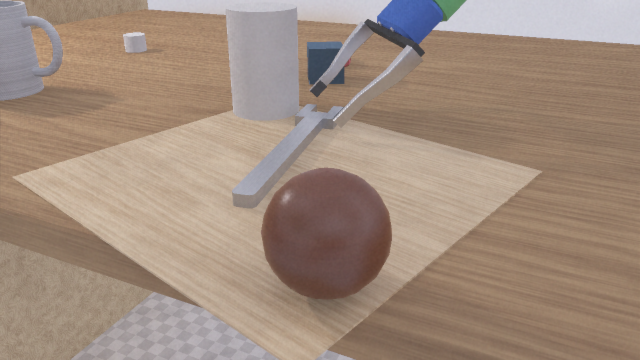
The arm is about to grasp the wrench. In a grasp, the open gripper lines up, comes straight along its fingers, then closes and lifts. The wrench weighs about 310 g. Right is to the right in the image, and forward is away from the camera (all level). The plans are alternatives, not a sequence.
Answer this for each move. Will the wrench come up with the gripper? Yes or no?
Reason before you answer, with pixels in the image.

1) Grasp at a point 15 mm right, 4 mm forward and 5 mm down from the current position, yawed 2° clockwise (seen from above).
Open fingertips: [329, 98] and [350, 126]
Their height above the table: 10 mm
Way in: clear.
The fingers overlap it by 5 mm from their tips.
They meet a corner or a slope.
That's too steep for friction to hold.
Answer: No

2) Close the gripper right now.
Open fingertips: [313, 94] and [335, 122]
Their height above the table: 15 mm
Way in: clear.
Between the pads: nothing. They close 2 mm short of it.
Answer: No
